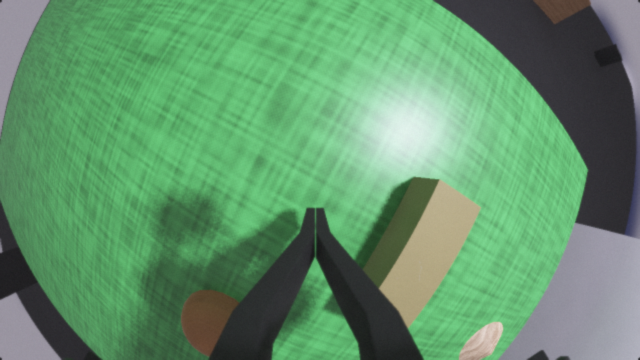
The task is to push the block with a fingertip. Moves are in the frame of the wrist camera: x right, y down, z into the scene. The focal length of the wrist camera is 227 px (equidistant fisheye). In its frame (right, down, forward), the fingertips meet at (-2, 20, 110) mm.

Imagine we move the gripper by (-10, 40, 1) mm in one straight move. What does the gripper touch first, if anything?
Nothing
